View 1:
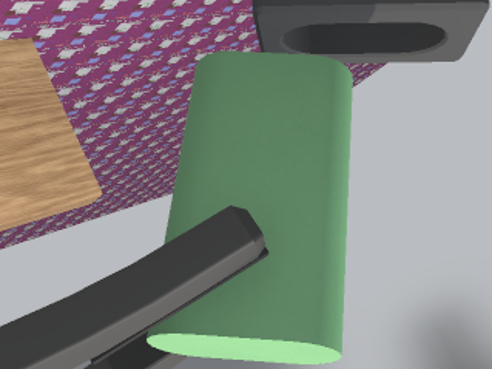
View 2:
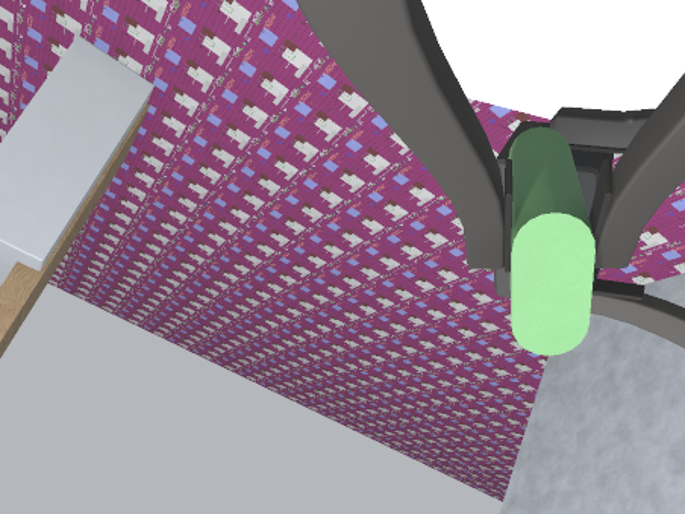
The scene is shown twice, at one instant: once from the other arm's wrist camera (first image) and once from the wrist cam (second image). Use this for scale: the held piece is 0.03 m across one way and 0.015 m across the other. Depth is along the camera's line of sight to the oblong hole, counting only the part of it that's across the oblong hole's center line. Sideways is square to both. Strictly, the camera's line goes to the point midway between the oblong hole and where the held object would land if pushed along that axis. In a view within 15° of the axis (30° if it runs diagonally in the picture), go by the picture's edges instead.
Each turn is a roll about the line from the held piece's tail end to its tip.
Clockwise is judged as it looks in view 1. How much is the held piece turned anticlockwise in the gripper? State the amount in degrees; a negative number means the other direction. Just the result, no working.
0

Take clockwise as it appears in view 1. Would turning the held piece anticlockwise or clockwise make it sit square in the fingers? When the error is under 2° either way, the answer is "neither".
neither

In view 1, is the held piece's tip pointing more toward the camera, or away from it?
Away
